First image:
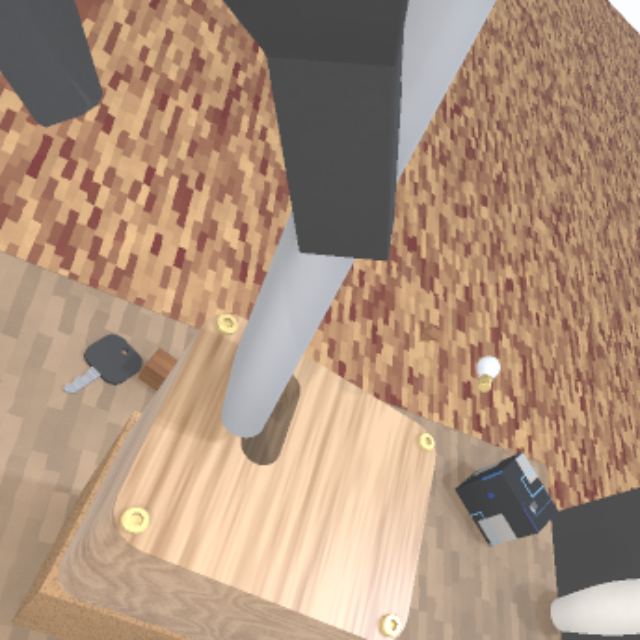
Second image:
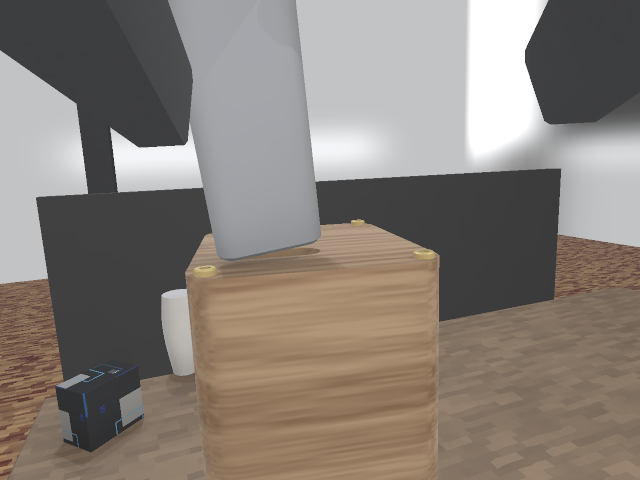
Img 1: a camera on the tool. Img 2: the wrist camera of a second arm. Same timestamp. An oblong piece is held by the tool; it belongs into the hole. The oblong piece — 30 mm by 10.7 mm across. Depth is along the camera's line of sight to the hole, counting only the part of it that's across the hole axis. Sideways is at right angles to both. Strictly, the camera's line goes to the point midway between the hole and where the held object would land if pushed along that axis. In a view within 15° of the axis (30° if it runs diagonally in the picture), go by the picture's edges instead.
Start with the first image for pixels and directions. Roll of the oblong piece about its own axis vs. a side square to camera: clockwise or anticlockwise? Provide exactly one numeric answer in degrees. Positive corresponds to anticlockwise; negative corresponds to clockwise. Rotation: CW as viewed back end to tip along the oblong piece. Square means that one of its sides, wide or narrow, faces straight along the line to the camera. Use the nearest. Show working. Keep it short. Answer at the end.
Across its tip, its midline runs from [232, 386] to [263, 395]
Square to the camera, that would run from [232, 384] to [262, 398]
So it's rolled about 10° anticlockwise
Answer: 10
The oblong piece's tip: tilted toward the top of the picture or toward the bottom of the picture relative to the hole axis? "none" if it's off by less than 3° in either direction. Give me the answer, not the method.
down
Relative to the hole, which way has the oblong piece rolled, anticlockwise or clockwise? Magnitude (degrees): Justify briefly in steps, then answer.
Across its tip, its midline runs from [232, 386] to [263, 395]
Matched to the hole, that would run from [232, 384] to [263, 397]
So it's rolled about 8° anticlockwise
Answer: anticlockwise, 8°
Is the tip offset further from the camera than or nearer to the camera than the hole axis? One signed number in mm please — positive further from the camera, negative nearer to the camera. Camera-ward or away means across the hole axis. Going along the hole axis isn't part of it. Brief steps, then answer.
The first image: tip at [248, 391], hole at [272, 414]
The second image: tip at [270, 247], hole at [271, 253]
Let g be the gap along the axis, d the offset away from the first image's camera, and s the offset downward in the first image
s ≈ -8.8 mm
In the first image it looks -0.7 mm out along the axis: 0.56 g + 0.82 d + 0.04 s = -0.7
In the second image it looks 1.8 mm out along the axis: 0.98 g + 0.06 d + 0.19 s = 1.8
Solving: g = 3.7 mm, d = -3.0 mm
Answer: -3.0
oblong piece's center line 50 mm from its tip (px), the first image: [315, 244]
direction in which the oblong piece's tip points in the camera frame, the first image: [-0.41, 0.48, 0.77]
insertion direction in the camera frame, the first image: [-0.56, 0.33, 0.77]
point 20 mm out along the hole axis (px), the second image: [267, 188]
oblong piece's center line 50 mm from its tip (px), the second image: [241, 58]
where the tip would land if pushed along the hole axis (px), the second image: [271, 260]
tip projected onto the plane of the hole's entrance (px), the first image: [242, 396]
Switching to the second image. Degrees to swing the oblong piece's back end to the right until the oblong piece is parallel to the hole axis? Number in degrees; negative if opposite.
5
